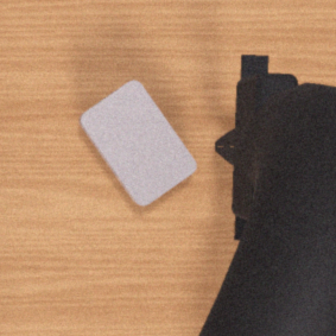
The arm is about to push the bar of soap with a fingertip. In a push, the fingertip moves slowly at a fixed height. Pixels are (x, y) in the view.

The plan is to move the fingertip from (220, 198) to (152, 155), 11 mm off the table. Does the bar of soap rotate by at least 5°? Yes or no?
No
